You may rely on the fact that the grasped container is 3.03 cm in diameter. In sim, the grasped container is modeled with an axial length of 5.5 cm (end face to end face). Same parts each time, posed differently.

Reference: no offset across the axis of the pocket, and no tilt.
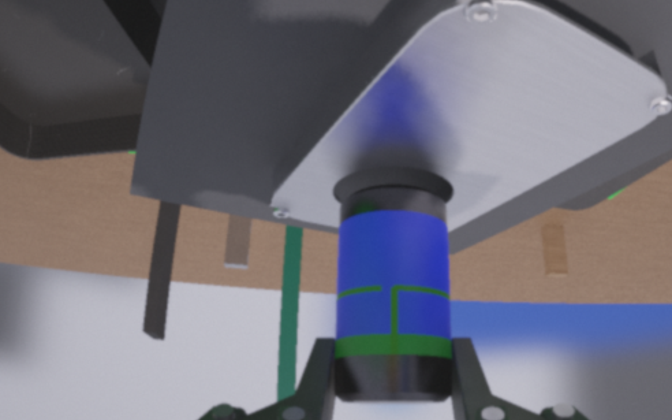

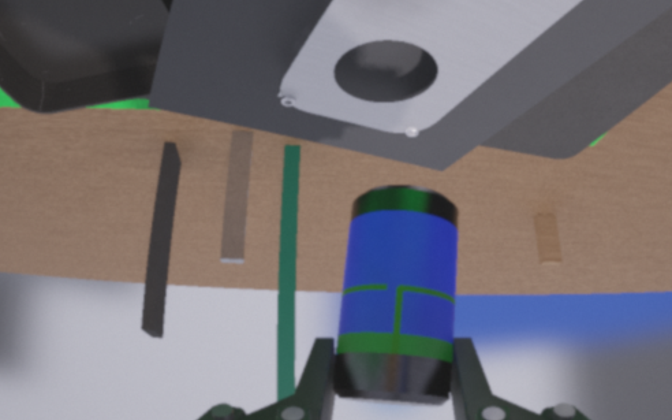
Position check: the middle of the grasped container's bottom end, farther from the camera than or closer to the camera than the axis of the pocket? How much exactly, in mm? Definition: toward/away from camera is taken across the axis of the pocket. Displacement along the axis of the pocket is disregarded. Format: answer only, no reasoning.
Closer, 3 mm
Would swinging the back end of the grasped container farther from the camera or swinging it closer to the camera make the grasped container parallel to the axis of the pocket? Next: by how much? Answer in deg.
Farther, 0.5 degrees
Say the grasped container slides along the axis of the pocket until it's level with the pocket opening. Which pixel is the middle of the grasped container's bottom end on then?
(398, 67)

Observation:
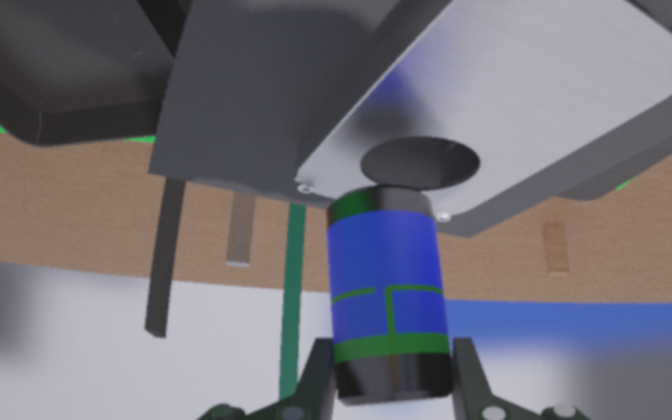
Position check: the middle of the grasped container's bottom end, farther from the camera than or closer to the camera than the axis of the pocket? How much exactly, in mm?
Farther, 3 mm
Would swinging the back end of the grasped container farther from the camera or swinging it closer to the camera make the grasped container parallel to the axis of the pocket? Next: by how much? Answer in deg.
Closer, 0.3 degrees
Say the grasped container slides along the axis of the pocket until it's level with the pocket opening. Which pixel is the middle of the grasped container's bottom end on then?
(379, 170)

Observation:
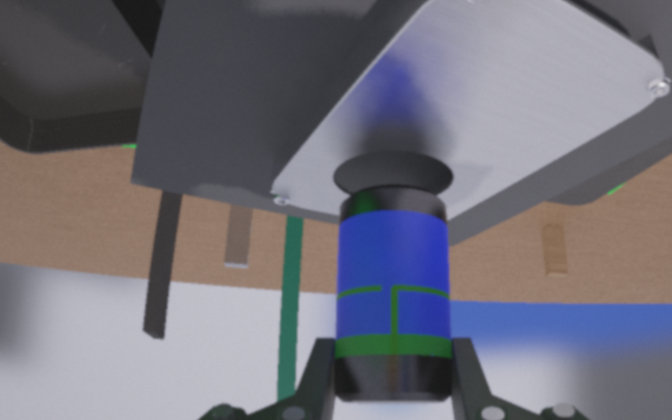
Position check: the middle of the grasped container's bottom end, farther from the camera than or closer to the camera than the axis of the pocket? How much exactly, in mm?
Farther, 1 mm
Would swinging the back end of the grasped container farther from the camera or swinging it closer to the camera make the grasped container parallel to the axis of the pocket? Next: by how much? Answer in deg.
0.0 degrees
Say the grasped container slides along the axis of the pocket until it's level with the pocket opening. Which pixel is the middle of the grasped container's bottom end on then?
(393, 181)

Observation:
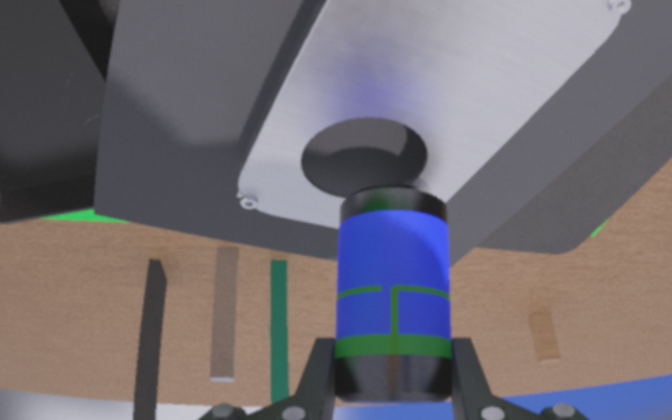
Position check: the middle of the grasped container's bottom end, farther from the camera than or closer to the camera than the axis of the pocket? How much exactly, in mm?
Farther, 12 mm
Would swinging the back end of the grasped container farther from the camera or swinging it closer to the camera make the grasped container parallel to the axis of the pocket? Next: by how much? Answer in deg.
Closer, 11.8 degrees
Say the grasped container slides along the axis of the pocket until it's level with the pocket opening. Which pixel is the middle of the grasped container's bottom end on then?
(391, 186)

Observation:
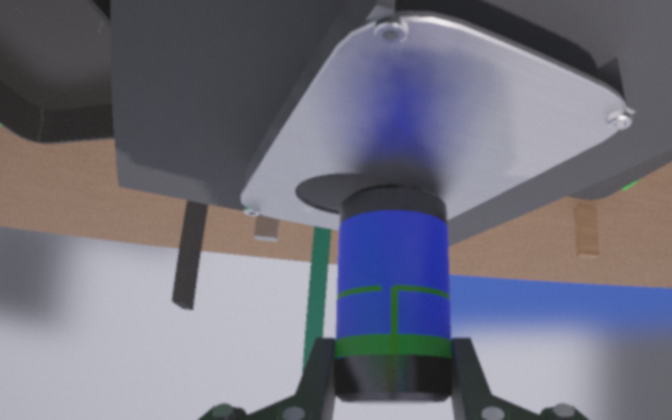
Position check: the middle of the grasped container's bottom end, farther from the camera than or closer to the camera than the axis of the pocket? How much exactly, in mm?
0 mm
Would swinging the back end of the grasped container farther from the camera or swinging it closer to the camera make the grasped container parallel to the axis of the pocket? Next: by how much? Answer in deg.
Farther, 3.1 degrees
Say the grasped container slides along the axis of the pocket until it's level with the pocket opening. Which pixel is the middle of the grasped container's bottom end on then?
(393, 200)

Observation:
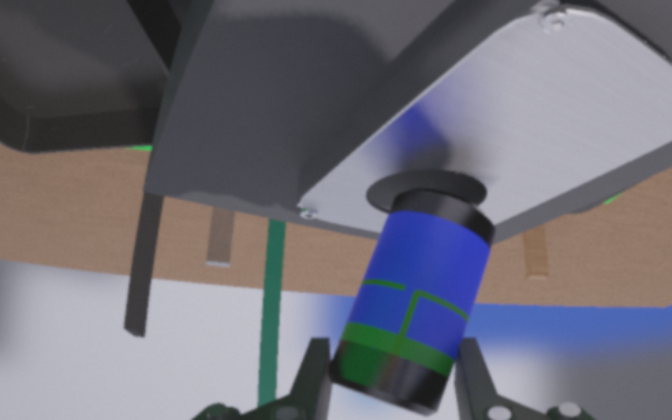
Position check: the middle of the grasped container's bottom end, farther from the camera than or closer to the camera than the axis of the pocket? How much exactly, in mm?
Farther, 1 mm
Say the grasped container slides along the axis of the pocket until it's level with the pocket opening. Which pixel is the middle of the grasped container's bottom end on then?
(445, 197)

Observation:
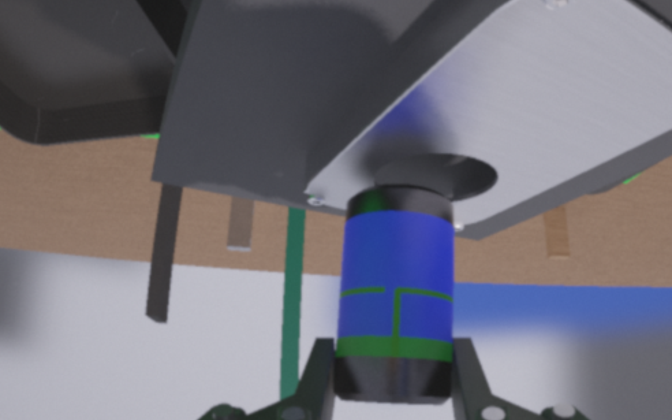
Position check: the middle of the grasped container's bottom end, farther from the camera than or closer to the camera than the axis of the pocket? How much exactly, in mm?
Farther, 4 mm
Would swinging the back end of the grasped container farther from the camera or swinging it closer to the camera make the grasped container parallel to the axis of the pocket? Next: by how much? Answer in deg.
Farther, 0.2 degrees
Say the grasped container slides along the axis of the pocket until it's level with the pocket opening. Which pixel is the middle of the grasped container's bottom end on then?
(400, 187)
